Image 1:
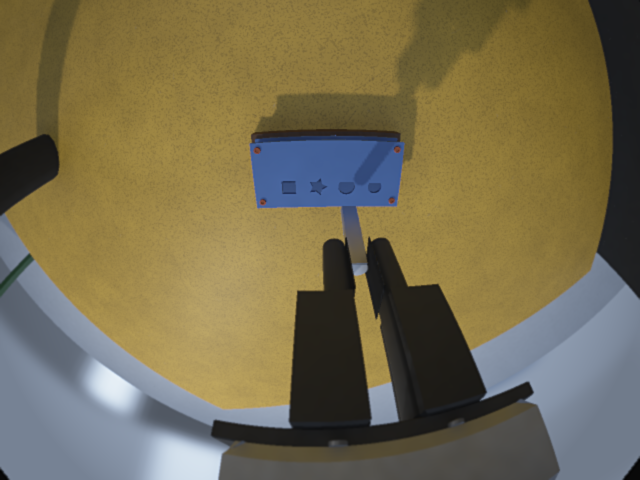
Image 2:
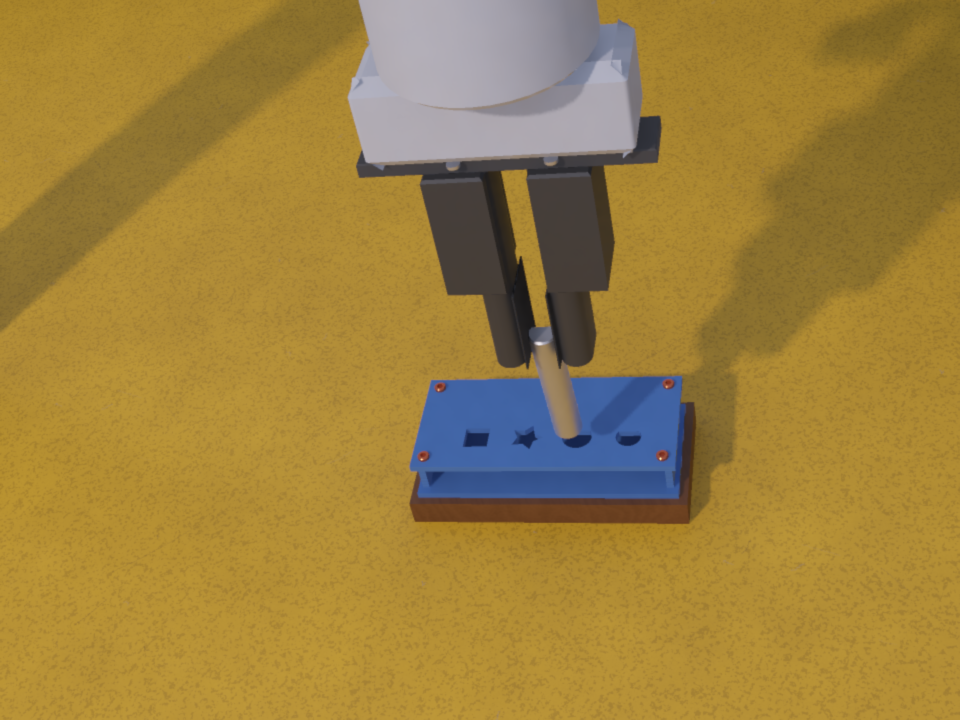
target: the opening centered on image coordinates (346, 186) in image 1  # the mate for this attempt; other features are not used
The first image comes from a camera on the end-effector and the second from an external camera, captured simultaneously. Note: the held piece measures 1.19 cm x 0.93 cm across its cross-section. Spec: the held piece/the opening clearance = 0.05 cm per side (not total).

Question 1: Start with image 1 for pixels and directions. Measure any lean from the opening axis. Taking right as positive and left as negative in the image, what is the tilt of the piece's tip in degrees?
2.9°
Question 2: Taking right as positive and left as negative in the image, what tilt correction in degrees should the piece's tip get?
-2.9°
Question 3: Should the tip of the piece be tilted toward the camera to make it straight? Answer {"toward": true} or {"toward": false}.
{"toward": false}
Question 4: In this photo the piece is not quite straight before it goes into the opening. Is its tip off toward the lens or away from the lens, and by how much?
Toward the lens, 4.2°
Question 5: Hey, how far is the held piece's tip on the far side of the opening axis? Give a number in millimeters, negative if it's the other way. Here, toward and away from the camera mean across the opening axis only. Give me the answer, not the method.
11
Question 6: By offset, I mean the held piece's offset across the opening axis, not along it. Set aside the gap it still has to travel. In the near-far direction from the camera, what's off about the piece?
It's too far from the camera.
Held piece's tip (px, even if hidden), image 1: (348, 209)
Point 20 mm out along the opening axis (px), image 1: (349, 197)
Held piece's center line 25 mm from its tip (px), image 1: (352, 230)
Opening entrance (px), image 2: (576, 436)
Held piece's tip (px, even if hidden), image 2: (568, 428)
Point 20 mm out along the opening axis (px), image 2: (570, 404)
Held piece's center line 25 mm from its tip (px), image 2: (558, 389)
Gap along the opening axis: 17 mm
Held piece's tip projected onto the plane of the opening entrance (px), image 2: (574, 456)
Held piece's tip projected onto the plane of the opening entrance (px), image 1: (346, 199)
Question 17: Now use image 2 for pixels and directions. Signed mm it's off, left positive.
3 mm
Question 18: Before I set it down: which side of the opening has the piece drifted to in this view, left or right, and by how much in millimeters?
Left, 3 millimeters
